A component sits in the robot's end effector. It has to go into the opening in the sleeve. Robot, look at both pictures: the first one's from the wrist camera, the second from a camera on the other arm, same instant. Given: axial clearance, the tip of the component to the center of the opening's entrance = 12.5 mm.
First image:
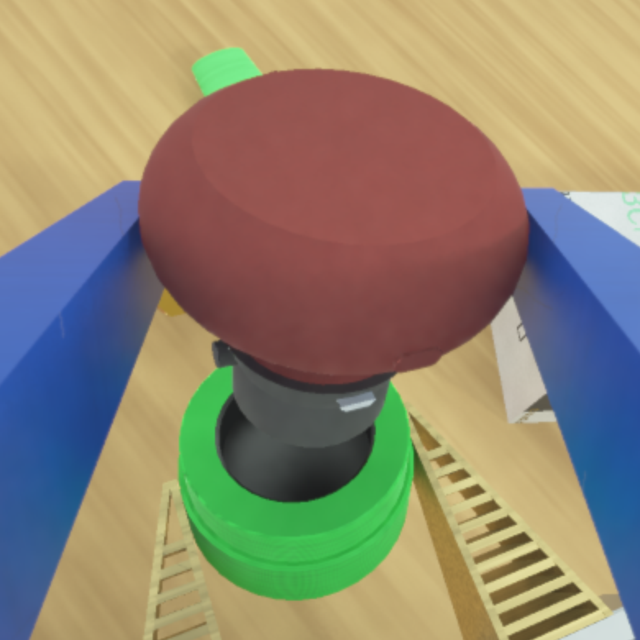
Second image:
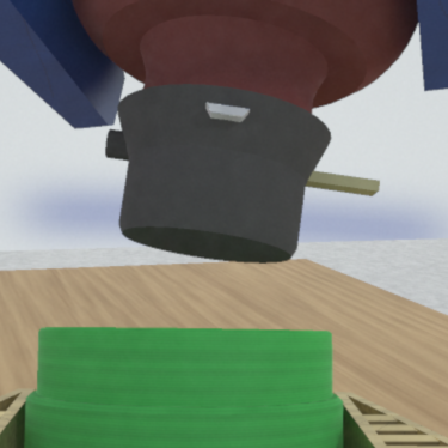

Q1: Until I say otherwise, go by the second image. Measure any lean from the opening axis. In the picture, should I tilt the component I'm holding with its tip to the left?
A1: No
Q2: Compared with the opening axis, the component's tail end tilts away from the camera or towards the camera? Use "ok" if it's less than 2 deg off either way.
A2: ok
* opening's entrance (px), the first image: [295, 428]
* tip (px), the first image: [309, 385]
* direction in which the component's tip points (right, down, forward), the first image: [-0.15, 0.73, 0.67]
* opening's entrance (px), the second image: [186, 329]
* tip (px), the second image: [206, 246]
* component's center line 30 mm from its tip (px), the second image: [233, 57]
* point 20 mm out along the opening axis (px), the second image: [187, 197]
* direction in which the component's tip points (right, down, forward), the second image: [-0.14, 0.98, -0.11]
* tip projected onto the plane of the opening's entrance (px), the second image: [205, 329]
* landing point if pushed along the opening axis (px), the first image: [310, 424]
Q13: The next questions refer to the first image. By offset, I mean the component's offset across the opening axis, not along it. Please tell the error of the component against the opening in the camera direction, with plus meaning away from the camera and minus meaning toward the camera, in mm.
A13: +0.7 mm
